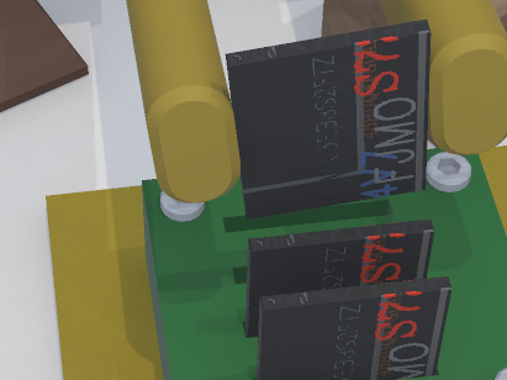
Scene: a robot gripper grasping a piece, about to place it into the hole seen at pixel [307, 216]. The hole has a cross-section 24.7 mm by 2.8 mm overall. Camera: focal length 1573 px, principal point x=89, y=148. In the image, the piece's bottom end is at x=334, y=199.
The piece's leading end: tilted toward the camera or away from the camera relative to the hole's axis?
away
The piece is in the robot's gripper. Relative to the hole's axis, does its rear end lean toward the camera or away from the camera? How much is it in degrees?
4.4 degrees toward
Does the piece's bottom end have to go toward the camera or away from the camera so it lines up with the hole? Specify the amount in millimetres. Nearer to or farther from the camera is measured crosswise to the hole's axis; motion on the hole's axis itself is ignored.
10.9 mm away
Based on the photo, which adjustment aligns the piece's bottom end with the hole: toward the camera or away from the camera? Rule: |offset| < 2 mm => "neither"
away
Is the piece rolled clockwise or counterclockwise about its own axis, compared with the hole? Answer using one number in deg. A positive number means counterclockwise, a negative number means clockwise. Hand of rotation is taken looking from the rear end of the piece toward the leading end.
0.0
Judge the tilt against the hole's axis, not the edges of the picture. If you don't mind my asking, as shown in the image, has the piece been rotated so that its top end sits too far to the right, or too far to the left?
Its top end sits 4.5° too far to the left.
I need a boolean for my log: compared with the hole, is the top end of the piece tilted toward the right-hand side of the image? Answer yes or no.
no
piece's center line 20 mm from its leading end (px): x=330, y=105
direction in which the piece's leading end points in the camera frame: [0.15, 0.60, 0.78]
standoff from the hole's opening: 17.5 mm
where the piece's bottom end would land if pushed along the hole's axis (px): x=327, y=277
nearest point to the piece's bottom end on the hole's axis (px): x=313, y=136
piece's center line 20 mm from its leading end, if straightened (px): x=343, y=96
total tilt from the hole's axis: 6.3 degrees
